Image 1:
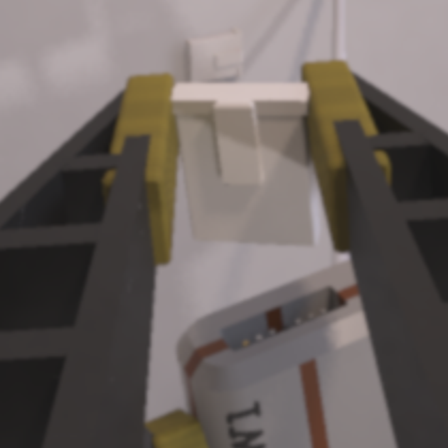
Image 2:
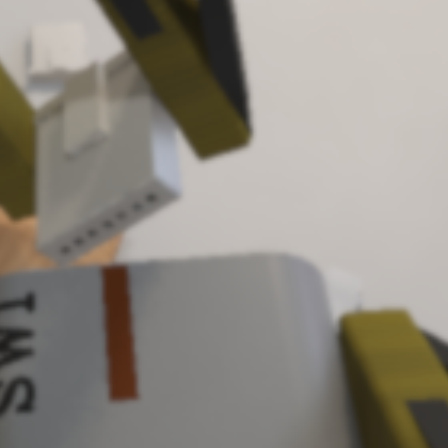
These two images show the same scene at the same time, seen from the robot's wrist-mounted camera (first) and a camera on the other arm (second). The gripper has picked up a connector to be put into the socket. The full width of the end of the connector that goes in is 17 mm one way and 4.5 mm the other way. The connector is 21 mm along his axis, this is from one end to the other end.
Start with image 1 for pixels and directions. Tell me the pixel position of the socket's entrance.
(283, 317)

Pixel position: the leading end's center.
(256, 235)

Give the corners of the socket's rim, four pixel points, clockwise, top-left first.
(217, 330), (330, 284), (349, 304), (232, 352)

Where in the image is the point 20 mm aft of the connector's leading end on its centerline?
(239, 100)

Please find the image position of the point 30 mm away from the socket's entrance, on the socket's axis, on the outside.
(251, 115)

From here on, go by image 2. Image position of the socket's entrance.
(122, 295)

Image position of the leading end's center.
(107, 224)

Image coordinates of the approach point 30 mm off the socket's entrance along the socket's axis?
(107, 92)

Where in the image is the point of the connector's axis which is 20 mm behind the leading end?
(102, 93)

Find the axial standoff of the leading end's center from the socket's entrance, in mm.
11.8 mm

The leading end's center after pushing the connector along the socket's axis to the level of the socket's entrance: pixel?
(113, 312)

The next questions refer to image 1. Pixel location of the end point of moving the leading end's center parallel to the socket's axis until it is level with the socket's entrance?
(268, 310)

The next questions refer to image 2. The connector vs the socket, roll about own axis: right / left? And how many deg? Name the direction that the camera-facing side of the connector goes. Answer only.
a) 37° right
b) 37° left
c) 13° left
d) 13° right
b

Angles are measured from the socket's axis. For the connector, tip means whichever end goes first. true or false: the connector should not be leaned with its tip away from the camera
true

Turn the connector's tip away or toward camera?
toward

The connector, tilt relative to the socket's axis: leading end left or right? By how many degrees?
left, 1°

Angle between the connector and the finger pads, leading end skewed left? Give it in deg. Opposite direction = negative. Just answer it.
-2

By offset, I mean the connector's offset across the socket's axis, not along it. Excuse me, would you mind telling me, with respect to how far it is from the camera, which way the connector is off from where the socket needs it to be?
Too far from the camera

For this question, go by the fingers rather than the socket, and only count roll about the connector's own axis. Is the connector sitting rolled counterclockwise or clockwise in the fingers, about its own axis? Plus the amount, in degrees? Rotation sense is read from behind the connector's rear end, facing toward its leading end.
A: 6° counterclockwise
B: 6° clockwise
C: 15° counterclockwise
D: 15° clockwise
D

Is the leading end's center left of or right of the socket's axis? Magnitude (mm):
left, 1.0 mm

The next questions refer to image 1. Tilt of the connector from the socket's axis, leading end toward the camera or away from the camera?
away

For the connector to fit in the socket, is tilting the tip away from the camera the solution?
No
